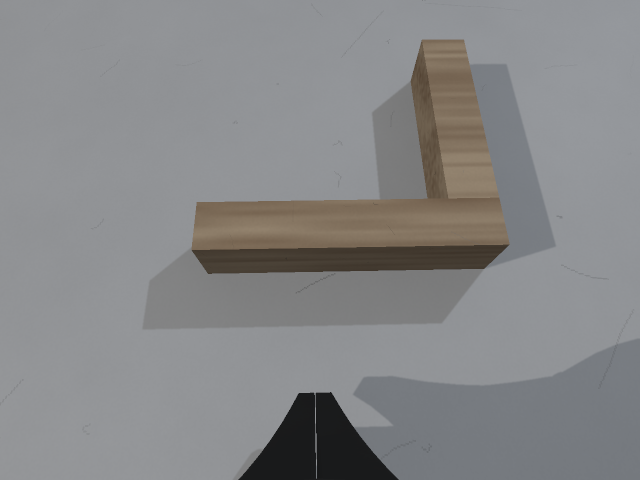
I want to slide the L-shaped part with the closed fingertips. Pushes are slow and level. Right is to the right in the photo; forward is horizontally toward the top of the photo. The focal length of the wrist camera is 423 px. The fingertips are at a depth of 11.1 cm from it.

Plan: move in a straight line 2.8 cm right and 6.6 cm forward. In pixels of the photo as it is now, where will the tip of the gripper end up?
(401, 183)

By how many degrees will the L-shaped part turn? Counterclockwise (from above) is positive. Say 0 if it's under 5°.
0
